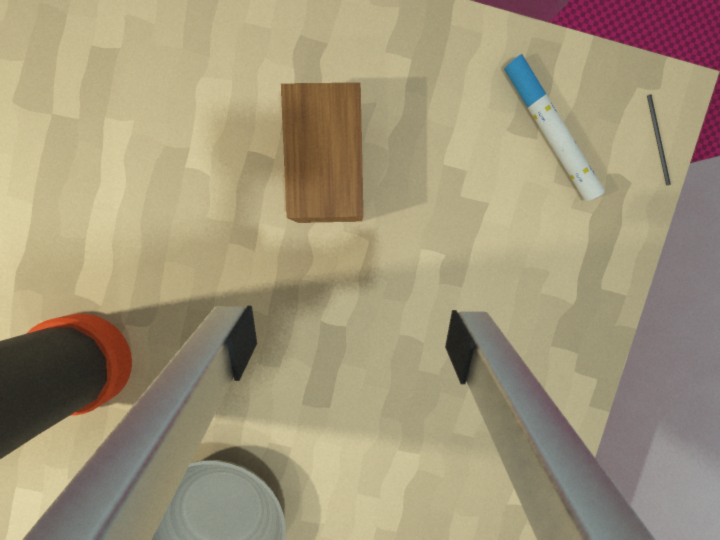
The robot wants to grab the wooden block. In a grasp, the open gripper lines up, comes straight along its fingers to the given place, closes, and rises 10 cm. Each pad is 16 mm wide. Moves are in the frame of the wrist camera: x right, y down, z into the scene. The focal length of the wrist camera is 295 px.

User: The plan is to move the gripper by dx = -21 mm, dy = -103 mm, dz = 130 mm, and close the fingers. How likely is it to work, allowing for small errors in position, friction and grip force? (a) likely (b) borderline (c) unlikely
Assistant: b

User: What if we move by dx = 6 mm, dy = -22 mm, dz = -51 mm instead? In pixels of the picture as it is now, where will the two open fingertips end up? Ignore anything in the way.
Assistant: (185, 255) and (567, 265)

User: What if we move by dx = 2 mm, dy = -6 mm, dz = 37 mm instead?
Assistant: (286, 297) and (428, 300)

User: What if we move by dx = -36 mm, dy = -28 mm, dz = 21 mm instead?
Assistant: (188, 248) and (349, 252)

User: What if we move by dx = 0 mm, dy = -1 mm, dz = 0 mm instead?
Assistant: (255, 323) and (448, 326)

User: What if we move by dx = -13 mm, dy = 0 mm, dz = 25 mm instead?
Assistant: (246, 314) and (402, 317)

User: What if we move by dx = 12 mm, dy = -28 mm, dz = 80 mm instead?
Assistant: (320, 256) and (429, 258)

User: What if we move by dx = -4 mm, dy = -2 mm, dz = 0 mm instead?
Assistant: (242, 319) and (435, 323)

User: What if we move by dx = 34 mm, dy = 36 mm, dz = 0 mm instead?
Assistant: (352, 427) and (544, 429)
